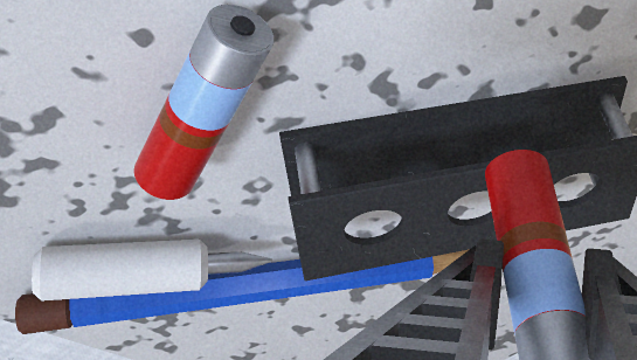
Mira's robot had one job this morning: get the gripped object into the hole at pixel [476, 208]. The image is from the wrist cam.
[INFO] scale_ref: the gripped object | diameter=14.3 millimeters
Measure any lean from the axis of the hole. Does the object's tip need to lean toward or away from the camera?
It needs to lean toward the camera.
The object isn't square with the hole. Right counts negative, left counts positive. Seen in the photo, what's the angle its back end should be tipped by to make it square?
-6°
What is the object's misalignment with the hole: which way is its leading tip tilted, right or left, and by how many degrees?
Right, 6 degrees
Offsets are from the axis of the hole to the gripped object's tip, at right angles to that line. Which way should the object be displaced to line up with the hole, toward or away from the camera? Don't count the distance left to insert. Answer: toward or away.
away
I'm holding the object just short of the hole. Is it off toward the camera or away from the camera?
It's off toward the camera.
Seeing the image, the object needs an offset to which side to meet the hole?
The left
